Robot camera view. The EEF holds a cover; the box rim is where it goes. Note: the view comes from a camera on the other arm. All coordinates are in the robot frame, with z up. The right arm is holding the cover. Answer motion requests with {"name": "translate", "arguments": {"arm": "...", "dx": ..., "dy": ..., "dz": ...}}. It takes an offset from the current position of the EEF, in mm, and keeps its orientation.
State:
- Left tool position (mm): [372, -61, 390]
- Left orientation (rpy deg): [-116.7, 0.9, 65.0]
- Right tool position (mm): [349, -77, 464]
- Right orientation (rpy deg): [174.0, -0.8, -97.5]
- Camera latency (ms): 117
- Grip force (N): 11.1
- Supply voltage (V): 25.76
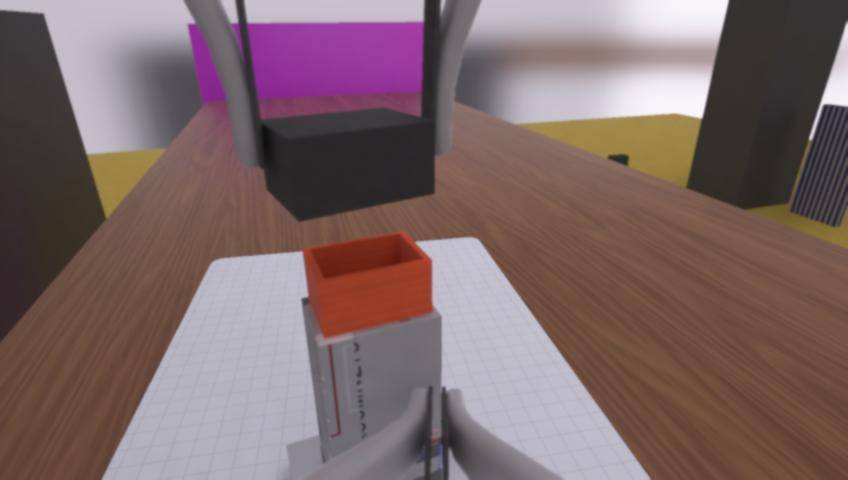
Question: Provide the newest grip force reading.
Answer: 11.1 N

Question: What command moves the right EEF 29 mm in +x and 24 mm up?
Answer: {"name": "translate", "arguments": {"arm": "right", "dx": 29, "dy": 0, "dz": 24}}

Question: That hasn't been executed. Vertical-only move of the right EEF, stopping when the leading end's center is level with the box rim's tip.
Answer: {"name": "translate", "arguments": {"arm": "right", "dx": 0, "dy": 0, "dz": -20}}
